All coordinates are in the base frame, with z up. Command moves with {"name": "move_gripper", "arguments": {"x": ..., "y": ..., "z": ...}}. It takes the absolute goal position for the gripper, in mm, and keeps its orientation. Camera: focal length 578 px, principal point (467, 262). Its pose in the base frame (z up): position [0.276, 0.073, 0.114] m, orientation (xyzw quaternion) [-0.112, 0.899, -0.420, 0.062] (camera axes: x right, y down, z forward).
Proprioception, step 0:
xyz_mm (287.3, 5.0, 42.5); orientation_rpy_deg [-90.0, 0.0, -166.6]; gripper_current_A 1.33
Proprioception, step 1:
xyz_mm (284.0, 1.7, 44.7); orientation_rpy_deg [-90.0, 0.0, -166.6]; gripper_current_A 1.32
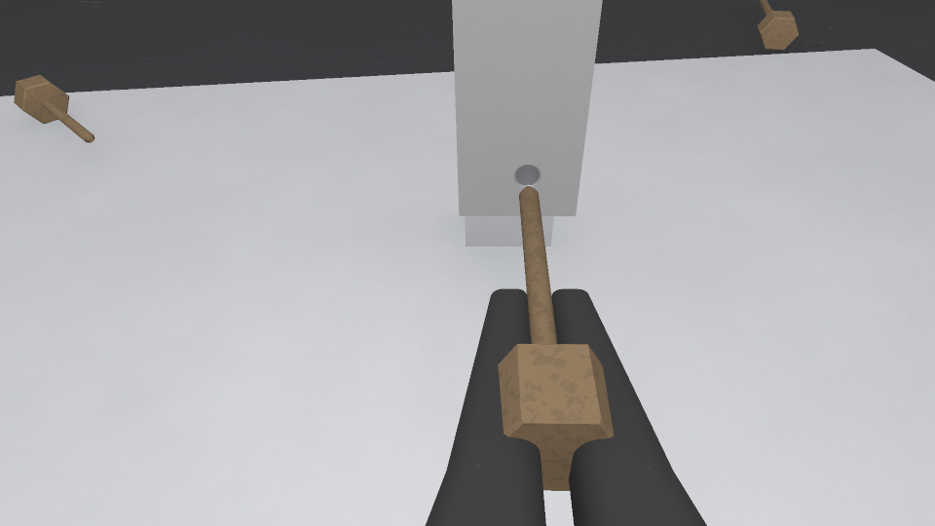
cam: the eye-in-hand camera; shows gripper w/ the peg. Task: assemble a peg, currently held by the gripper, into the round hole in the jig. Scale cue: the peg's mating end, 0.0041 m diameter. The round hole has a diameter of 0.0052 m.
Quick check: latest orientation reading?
[-90.0, 0.0, -166.6]
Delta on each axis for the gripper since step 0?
(-3.3, -3.3, 2.2)
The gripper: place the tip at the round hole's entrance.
{"name": "move_gripper", "arguments": {"x": 285.0, "y": -3.1, "z": 44.9}}
